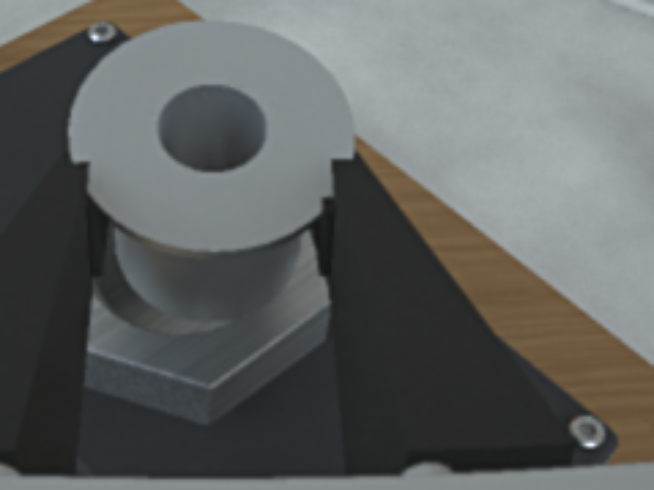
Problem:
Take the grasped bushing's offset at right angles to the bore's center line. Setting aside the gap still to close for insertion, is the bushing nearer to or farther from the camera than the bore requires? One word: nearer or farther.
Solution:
nearer

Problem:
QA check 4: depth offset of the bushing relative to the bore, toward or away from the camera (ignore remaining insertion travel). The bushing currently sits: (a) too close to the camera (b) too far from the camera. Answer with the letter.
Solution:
a

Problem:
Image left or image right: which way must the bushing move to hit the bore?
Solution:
Image left

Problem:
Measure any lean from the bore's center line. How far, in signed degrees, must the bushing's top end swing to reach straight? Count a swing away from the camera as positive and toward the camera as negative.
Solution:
+9°
